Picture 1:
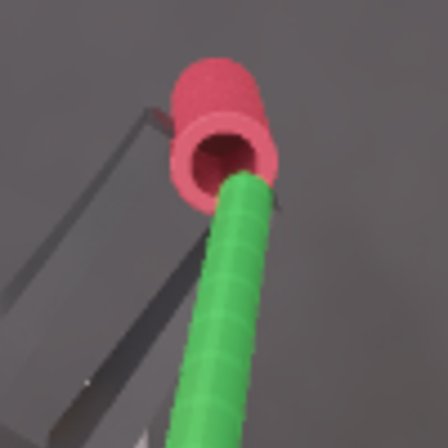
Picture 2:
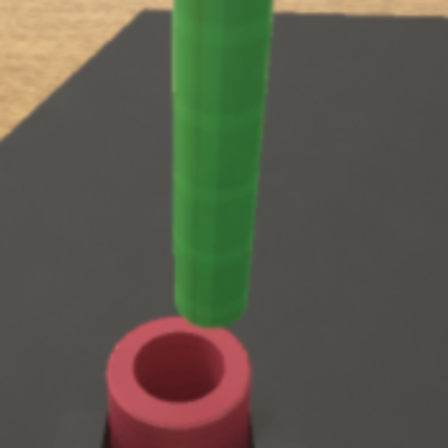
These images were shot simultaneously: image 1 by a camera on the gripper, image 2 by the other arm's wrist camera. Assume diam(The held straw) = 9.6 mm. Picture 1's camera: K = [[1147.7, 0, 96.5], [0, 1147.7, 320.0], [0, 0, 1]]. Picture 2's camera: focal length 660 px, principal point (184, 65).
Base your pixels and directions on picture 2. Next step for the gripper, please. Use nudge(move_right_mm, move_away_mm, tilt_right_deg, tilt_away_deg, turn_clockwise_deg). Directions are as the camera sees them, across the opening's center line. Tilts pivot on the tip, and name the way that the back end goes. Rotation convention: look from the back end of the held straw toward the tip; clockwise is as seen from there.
nudge(-4.3, 0.1, -1, 14, 0)
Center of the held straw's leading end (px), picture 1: (245, 197)
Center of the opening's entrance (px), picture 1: (223, 165)
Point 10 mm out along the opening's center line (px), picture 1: (226, 180)
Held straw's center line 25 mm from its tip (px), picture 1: (232, 272)
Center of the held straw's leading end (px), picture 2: (210, 297)
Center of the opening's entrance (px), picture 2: (179, 365)
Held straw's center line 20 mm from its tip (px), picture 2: (215, 188)
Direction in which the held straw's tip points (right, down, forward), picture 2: [0.00, 0.83, 0.56]
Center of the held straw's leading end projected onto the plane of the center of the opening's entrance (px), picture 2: (210, 366)
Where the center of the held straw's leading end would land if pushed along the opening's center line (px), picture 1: (242, 178)
